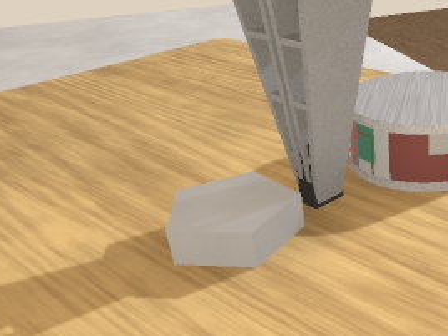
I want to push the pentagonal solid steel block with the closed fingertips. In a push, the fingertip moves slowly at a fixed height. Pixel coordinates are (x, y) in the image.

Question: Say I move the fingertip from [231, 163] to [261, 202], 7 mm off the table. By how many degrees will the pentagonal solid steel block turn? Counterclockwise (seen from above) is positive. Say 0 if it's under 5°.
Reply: -22

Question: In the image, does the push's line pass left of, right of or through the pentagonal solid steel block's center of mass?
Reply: Right of it

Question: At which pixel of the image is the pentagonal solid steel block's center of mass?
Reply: [233, 218]

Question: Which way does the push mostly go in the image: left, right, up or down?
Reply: down
